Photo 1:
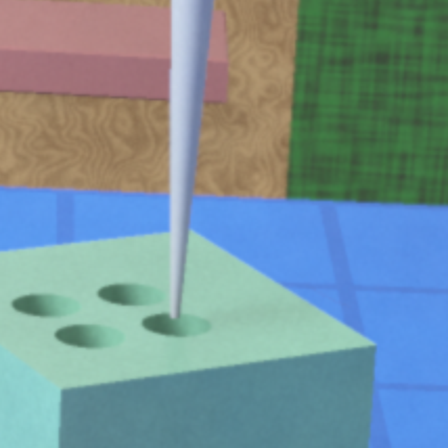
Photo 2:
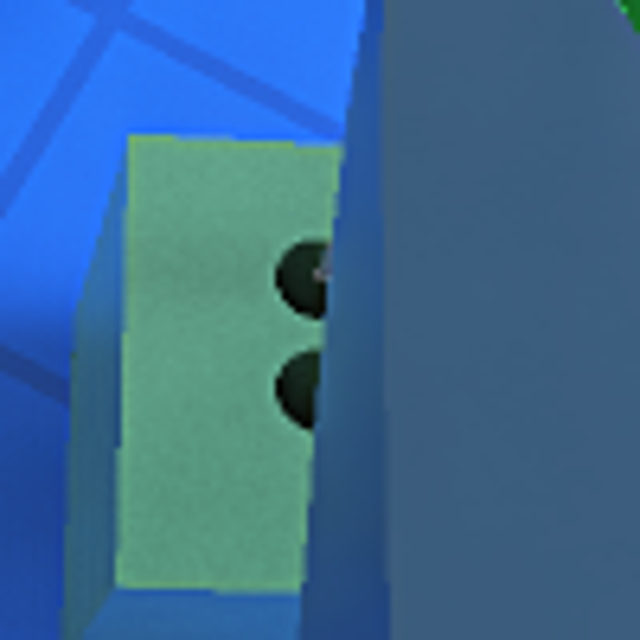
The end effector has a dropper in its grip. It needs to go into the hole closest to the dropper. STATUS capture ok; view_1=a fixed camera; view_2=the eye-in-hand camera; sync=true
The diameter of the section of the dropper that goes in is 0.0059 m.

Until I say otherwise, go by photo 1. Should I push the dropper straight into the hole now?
Yes. It's lined up and straight, so slide it straight in.
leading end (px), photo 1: (175, 316)
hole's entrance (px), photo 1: (176, 324)
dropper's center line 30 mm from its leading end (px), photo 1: (188, 71)
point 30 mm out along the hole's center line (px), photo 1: (189, 80)
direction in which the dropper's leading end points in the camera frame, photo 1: [-0.09, 0.94, 0.34]
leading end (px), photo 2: (321, 276)
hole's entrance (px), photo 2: (316, 278)
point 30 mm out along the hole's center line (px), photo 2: (384, 171)
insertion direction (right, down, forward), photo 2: [-0.05, 0.46, 0.88]
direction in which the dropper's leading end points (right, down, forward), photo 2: [-0.05, 0.46, 0.88]
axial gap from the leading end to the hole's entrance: 1 mm
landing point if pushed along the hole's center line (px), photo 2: (318, 279)
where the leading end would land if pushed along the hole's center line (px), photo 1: (174, 324)
